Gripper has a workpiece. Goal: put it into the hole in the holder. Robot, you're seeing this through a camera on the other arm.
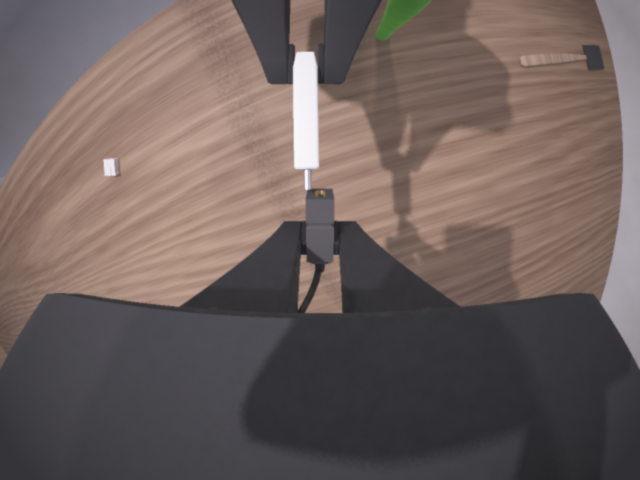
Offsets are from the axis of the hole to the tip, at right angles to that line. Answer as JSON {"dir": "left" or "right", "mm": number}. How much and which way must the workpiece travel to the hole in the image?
{"dir": "right", "mm": 4.1}

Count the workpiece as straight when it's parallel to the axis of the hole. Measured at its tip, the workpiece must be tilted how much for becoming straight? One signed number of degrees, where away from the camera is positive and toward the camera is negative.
+12°

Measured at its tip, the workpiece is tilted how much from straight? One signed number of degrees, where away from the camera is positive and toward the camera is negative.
-12°

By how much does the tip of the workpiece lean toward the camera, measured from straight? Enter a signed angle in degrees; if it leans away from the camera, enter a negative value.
12°
